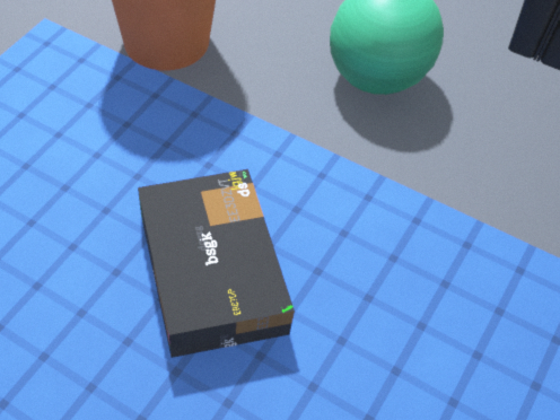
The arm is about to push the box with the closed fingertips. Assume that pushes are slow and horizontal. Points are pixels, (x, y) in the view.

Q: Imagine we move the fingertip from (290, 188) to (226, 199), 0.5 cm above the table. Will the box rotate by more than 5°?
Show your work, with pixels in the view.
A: In the view, it goes mostly left.
The center of mass is at (211, 258). Projected to the push's height, it's at (211, 265).
The push's line passes above the center of mass.
Pushing left, above the center of mass, turns it counterclockwise.
Answer: Yes
